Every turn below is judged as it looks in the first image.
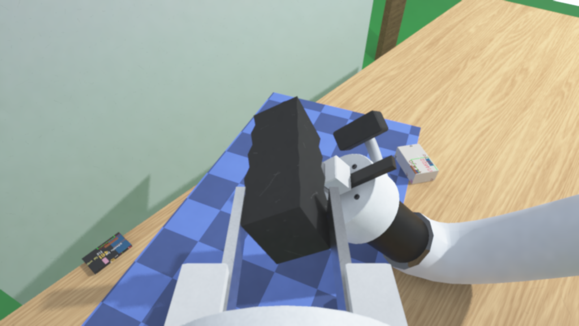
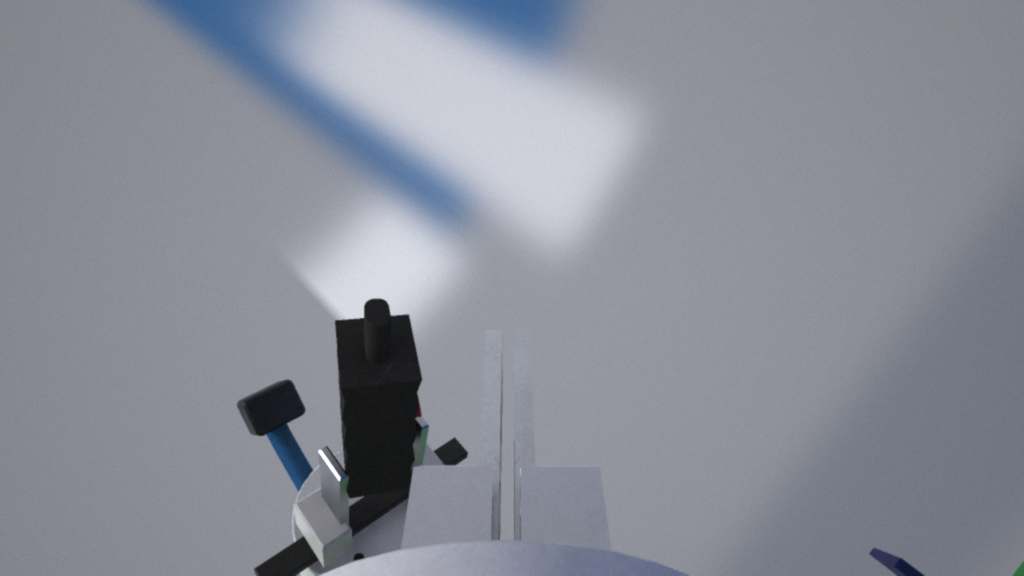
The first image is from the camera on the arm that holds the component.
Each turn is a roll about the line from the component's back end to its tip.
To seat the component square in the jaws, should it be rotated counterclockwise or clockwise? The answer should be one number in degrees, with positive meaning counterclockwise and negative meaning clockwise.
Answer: -27

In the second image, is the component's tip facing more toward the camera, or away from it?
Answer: toward

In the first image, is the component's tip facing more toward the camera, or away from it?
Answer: away
